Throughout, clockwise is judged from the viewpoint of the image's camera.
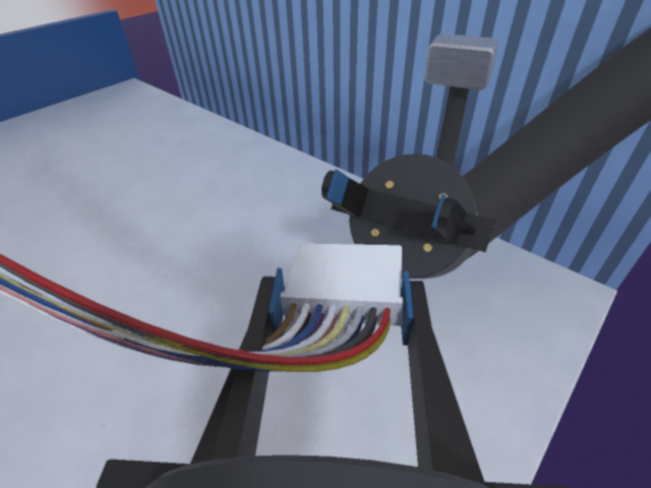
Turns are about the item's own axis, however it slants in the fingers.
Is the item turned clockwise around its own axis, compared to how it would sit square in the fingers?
No
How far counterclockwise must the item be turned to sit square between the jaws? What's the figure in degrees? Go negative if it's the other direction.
-5
